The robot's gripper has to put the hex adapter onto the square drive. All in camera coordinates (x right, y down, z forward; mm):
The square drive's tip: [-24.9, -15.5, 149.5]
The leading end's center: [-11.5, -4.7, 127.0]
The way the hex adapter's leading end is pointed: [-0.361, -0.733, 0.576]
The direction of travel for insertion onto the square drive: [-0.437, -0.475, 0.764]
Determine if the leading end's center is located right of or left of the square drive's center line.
Right

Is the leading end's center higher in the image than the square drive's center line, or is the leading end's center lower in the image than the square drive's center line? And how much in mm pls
Higher, 2.7 mm

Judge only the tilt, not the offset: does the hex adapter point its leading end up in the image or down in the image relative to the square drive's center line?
Up
